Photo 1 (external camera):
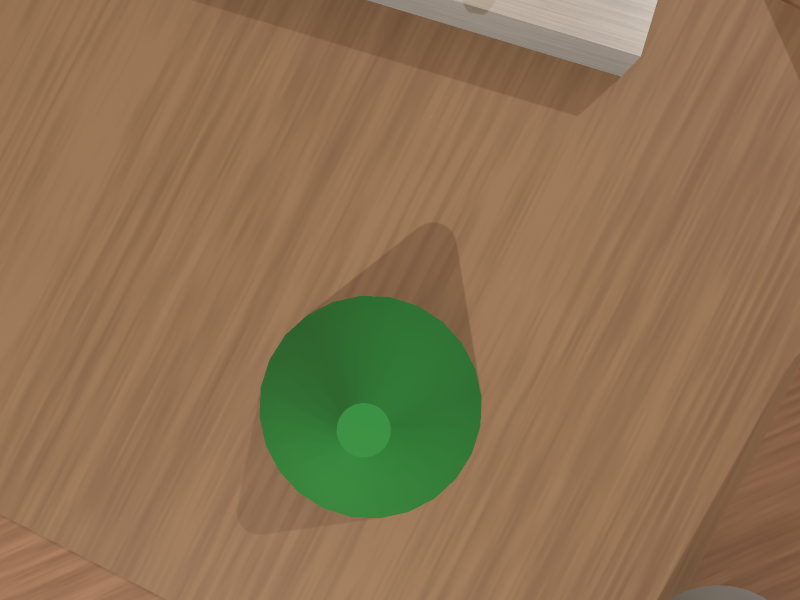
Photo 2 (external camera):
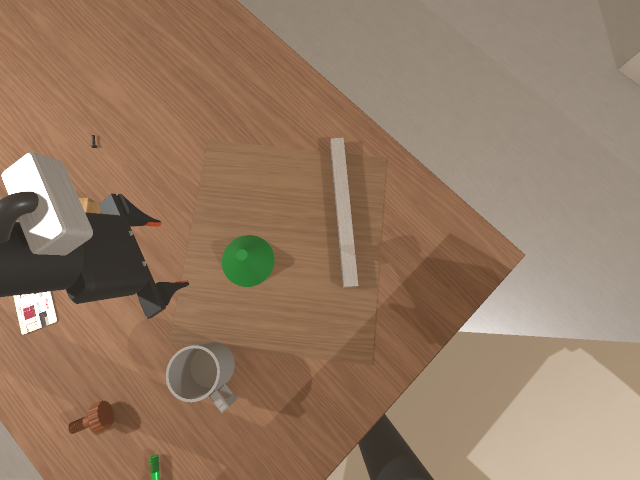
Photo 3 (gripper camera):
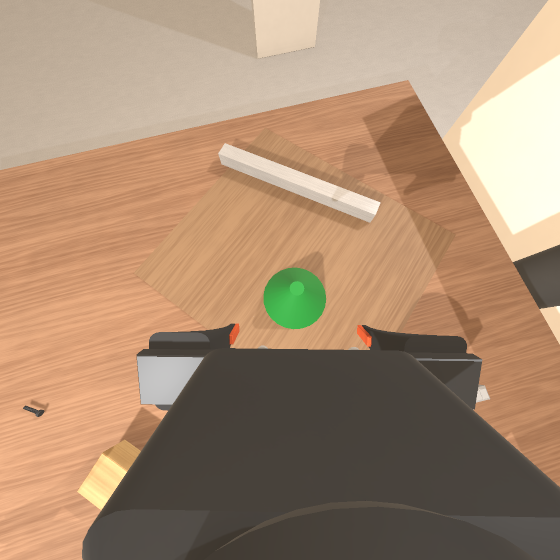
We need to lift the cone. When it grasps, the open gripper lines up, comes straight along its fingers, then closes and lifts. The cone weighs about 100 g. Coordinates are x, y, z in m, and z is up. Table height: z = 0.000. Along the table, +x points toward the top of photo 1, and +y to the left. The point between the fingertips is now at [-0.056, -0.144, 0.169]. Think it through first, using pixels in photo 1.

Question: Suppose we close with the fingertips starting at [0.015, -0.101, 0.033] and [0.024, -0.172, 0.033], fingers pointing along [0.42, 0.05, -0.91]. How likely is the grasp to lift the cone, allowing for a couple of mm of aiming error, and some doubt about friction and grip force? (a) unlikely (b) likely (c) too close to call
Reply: Open fingertips: [237, 373] and [452, 346]
Their height above the table: 0.033 m
Way in: clear.
The fingers overlap it by 0.011 m from their tips.
They only catch its edge, so the first finger pushes it aside.
Answer: a
